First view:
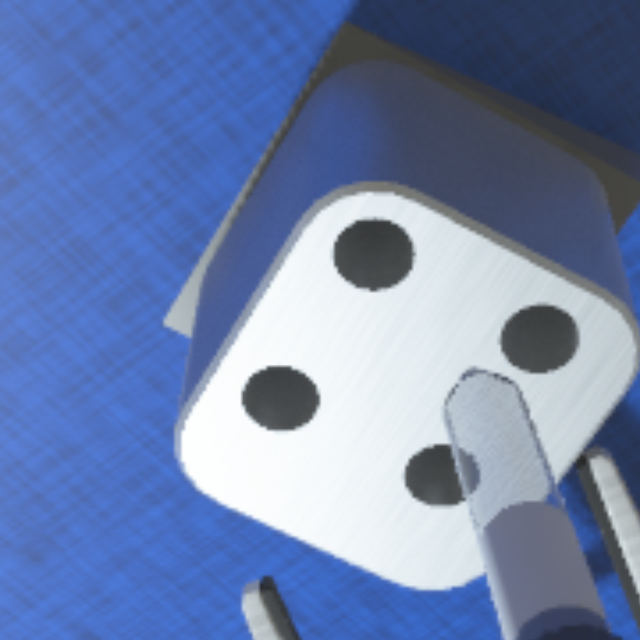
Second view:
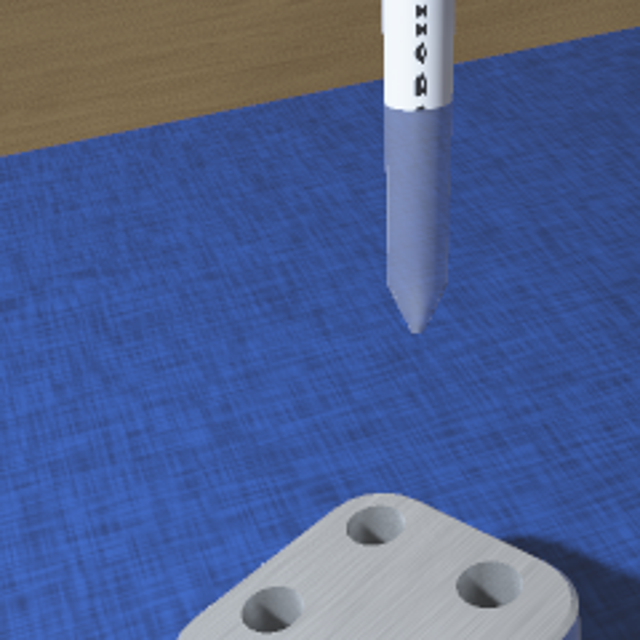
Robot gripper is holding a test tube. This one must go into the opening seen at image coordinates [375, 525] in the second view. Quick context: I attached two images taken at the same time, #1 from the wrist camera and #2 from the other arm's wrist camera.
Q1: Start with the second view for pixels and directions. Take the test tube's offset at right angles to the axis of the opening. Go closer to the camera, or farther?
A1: Closer.

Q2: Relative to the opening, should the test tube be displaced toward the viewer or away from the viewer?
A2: Toward the viewer

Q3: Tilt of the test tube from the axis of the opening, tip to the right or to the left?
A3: Left

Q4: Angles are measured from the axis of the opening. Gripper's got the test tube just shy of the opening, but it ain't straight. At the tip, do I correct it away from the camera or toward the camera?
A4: Away

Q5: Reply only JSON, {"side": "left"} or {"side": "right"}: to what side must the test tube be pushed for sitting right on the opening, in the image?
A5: {"side": "left"}

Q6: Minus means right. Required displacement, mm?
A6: 12.4 mm
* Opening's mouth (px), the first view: (374, 254)
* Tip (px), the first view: (473, 375)
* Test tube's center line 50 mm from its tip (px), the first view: (554, 624)
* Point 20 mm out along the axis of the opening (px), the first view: (373, 329)
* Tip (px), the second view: (417, 330)
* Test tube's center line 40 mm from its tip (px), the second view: (418, 69)
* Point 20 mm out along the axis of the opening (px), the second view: (359, 439)
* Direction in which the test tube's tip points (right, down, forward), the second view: [0.07, 0.80, 0.59]
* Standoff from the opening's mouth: 38.9 mm
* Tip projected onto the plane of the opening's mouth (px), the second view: (441, 511)
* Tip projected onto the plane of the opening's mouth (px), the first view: (460, 223)

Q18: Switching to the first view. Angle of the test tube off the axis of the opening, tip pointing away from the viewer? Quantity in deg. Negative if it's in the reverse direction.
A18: +4
